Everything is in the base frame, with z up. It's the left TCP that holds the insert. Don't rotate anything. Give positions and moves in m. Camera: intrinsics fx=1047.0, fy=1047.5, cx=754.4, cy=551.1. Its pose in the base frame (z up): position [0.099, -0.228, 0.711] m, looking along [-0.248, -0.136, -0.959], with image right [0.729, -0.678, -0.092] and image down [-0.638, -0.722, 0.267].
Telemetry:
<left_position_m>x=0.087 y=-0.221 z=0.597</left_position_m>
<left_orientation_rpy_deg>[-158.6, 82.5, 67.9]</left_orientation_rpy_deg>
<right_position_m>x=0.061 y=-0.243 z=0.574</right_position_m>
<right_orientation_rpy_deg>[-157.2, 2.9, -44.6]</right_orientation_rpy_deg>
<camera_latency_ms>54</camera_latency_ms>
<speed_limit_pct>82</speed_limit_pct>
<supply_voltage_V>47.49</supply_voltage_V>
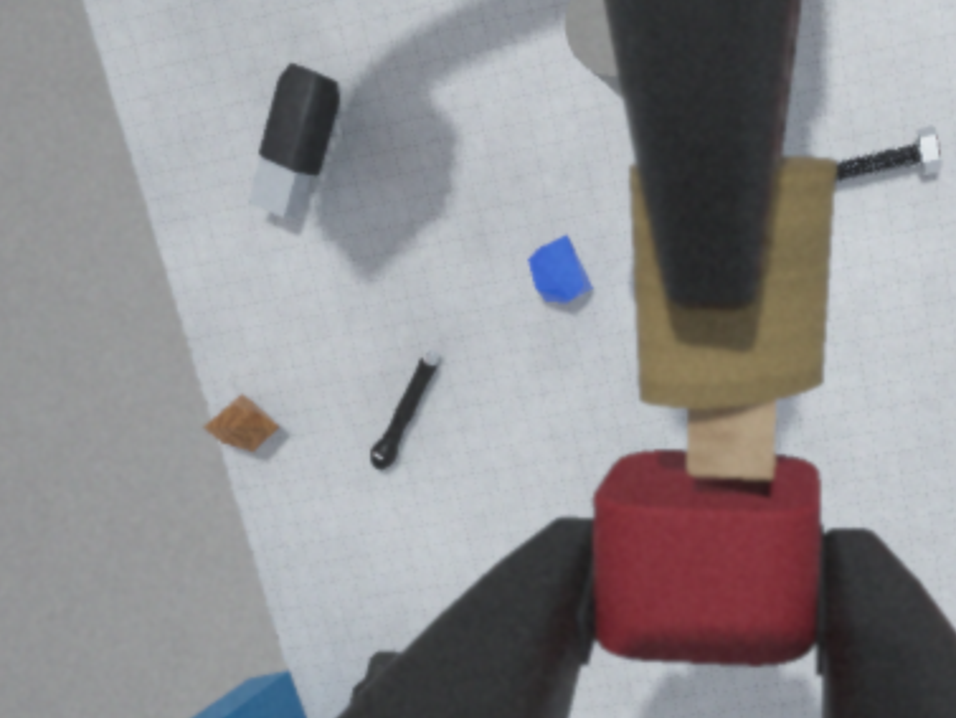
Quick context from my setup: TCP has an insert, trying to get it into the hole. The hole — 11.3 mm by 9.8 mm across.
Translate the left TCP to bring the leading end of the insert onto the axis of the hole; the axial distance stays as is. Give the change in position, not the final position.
x=0.001 y=0.000 z=-0.008

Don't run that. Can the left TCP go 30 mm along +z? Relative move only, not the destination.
x=0.000 y=0.000 z=0.030
